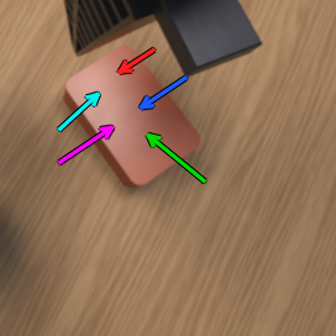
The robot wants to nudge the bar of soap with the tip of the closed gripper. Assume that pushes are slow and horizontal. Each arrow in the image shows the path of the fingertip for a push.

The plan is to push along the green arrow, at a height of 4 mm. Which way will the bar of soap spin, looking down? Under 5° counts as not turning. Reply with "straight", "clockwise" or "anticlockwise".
straight
